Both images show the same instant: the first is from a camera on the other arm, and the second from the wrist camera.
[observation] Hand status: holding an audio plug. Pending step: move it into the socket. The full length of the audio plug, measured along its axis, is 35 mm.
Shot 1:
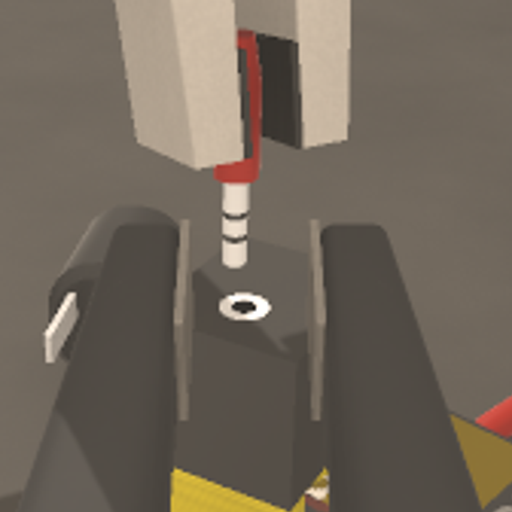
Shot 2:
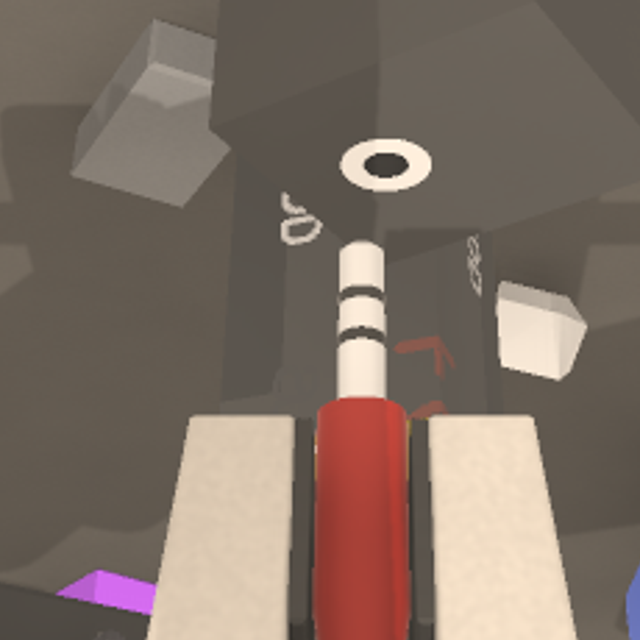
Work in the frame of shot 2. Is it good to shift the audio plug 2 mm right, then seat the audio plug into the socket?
Yes. It's already straight, so go ahead.
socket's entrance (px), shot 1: (244, 307)
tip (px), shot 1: (234, 263)
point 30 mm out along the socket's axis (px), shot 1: (249, 116)
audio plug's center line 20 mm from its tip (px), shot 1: (237, 135)
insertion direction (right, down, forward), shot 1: [-0.02, 0.94, 0.35]
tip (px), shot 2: (361, 248)
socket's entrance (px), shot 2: (386, 165)
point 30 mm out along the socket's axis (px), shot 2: (390, 528)
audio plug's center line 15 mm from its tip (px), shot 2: (361, 429)
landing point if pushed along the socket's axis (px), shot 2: (361, 167)
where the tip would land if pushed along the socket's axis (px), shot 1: (233, 311)
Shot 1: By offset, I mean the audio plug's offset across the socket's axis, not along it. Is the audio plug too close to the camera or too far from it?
Too close
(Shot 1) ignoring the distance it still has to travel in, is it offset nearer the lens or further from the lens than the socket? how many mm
nearer the lens, 1 mm
